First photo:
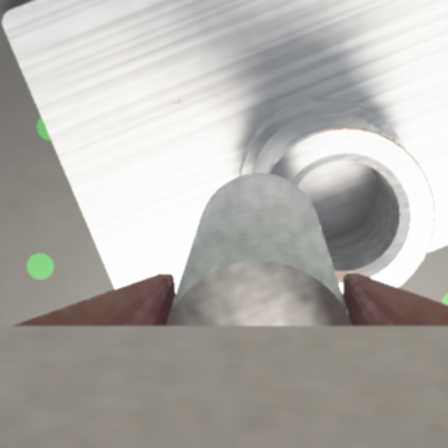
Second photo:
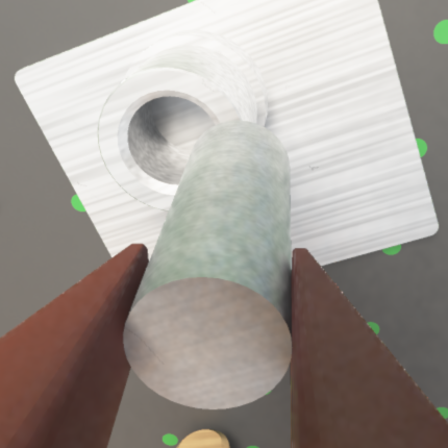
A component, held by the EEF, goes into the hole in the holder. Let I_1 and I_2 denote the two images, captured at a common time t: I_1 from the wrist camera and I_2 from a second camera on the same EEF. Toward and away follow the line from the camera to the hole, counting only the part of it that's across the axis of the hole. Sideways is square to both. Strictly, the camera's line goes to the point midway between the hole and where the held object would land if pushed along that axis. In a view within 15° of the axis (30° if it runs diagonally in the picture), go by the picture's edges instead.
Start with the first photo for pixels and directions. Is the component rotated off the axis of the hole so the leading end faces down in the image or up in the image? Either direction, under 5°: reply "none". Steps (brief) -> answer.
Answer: Leading end at x=258, y=233
30 mm back along its center line: x=258, y=290
If it were straight, that would be at x=268, y=294
The difference has a component of 4.3 px up in the image
At about 7.86 px/mm, that's 4.3 / 7.86 = 0.5 mm
Its tail end leans asin(0.5 / 30) = 1° that way, so its leading end points down in the image
Final answer: none
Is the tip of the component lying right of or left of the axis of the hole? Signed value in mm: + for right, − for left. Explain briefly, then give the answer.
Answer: Leading end at x=258, y=233, hole at x=345, y=218
Gap along the axis ≈ 10.6 mm
Pushed straight in, it lands at x=256, y=217
Its miss has a component of 88.5 px left
Scale that way ≈ 5.8 px/mm
Offset = 88.5 / 5.8 = 15.3 mm
Final answer: -15.3
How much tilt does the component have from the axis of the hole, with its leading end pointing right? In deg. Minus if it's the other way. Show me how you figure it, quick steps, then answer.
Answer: Leading end at x=258, y=233
30 mm back along its center line: x=258, y=290
If it were straight, that would be at x=268, y=294
The difference has a component of 9.4 px left
At about 8.09 px/mm, that's 9.4 / 8.09 = 1.2 mm
Its tail end leans asin(1.2 / 30) = 2° that way, so its leading end points right
Final answer: 2
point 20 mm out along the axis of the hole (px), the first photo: x=363, y=250
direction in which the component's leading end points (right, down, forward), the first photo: [0.00, -0.11, 0.99]
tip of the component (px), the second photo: x=239, y=168
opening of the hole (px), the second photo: x=172, y=144
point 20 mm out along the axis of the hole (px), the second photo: x=148, y=183
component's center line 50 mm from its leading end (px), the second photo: x=209, y=338
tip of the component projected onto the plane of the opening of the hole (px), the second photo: x=245, y=149
